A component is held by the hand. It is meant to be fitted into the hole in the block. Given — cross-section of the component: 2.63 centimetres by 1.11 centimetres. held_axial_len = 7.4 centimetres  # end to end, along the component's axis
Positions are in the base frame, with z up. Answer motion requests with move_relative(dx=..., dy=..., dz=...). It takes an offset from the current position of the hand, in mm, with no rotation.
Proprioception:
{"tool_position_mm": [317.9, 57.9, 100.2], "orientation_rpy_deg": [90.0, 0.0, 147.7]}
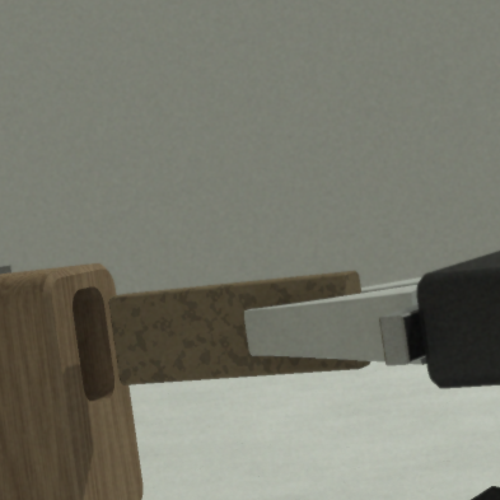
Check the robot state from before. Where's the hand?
[317.9, 57.9, 100.2]
